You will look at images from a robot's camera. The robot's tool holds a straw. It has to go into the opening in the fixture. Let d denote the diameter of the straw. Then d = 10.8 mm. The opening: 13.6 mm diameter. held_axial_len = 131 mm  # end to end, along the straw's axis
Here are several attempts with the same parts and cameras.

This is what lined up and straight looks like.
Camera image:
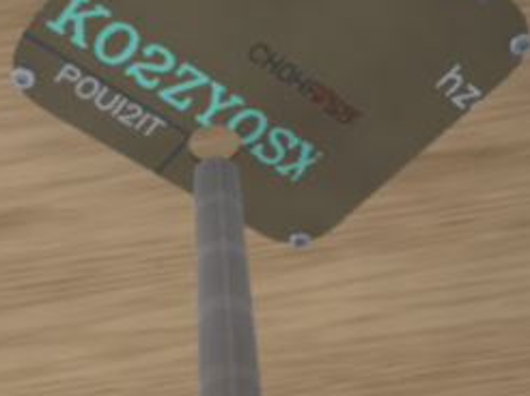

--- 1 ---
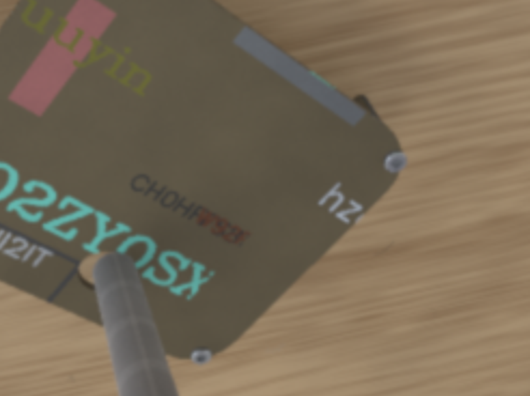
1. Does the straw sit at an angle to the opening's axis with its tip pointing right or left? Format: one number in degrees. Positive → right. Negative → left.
-8
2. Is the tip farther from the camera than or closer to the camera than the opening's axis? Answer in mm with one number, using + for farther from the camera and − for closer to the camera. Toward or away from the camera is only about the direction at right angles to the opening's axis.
-2
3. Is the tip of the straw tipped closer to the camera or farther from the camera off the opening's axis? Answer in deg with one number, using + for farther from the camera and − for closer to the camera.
11

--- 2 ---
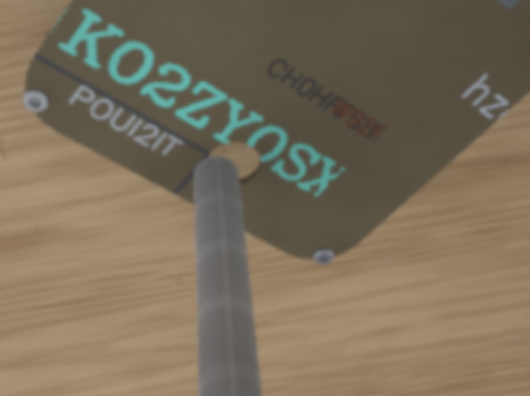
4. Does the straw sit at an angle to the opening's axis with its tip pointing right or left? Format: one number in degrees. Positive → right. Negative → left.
0
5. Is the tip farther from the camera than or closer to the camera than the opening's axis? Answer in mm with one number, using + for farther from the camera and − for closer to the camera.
-1
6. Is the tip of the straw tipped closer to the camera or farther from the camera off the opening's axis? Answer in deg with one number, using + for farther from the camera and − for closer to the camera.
0

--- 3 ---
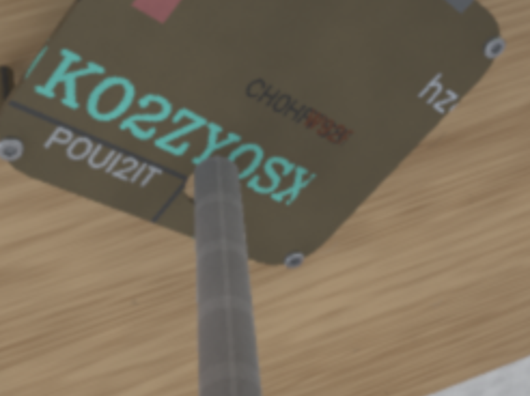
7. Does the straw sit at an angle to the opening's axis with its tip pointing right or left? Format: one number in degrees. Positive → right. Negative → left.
13
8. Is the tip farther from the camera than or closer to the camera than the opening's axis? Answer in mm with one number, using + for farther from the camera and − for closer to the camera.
-4
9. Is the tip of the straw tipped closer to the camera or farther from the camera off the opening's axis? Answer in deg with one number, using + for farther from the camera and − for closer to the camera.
6

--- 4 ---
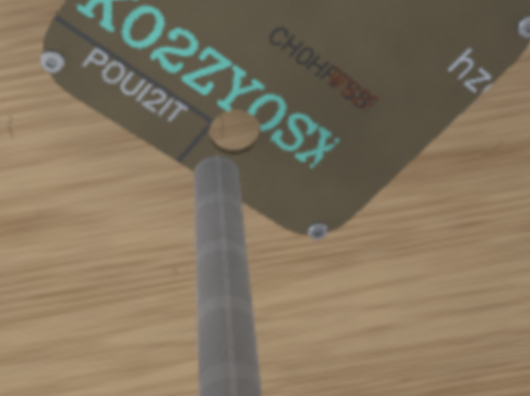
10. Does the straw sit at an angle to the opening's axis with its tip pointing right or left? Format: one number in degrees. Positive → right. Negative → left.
1
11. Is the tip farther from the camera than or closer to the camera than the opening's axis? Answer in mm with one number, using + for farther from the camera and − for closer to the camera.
1
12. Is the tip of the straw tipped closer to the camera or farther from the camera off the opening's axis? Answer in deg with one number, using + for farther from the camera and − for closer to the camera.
-5

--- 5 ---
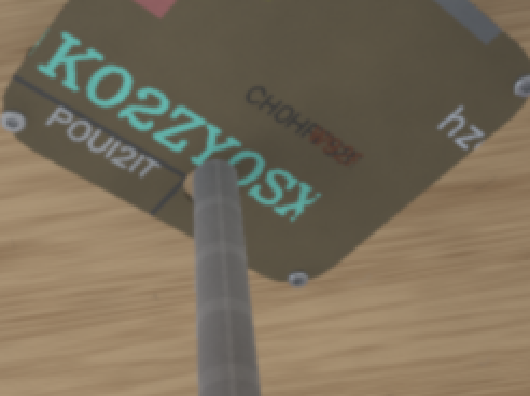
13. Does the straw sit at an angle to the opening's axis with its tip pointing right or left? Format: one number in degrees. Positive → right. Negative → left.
0
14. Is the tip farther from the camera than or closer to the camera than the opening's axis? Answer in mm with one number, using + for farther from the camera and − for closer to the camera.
-5
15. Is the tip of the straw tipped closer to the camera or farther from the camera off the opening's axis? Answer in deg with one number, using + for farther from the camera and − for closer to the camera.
1

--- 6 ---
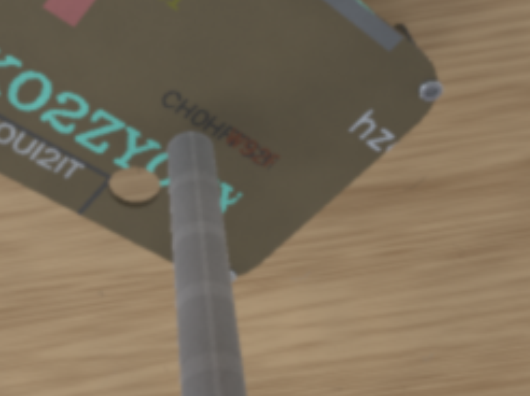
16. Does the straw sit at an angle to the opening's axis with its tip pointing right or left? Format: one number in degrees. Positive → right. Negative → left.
-3
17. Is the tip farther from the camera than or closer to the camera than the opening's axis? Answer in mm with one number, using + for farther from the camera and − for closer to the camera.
-20
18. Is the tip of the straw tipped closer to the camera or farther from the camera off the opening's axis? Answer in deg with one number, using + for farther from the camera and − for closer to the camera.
-4

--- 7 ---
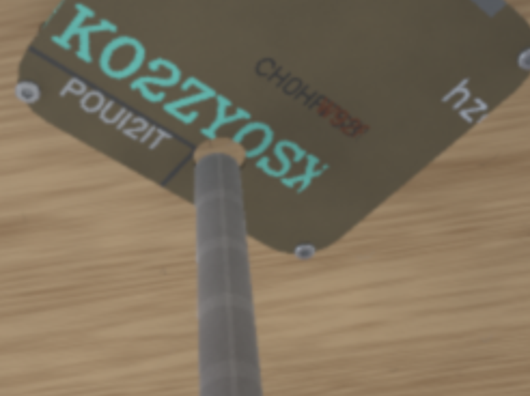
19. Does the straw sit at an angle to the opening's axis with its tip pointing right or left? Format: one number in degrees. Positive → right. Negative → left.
0
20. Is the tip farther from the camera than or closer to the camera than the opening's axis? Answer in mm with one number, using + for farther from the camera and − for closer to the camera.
-3
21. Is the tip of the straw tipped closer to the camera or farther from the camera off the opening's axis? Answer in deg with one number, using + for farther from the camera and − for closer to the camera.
0
